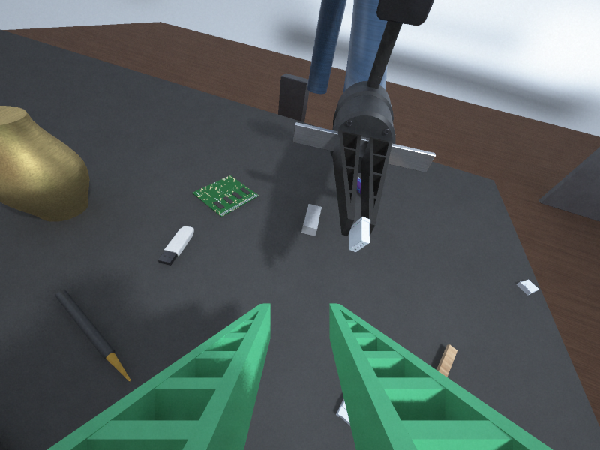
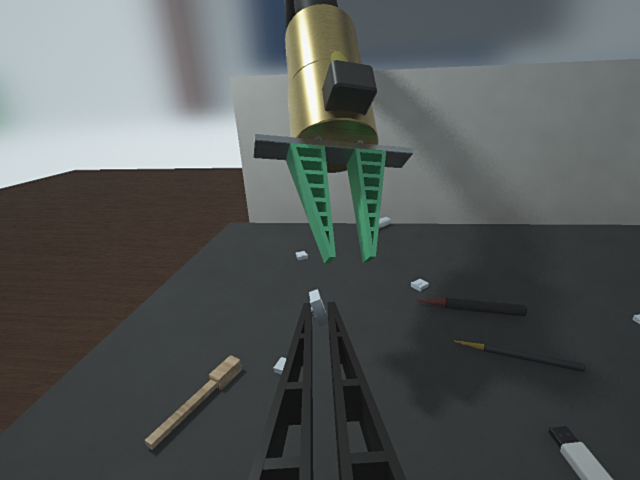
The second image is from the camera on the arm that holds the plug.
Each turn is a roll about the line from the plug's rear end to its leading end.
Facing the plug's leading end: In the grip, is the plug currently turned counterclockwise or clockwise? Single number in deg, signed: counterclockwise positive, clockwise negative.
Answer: -17
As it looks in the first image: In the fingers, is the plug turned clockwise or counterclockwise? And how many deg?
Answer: 17° clockwise
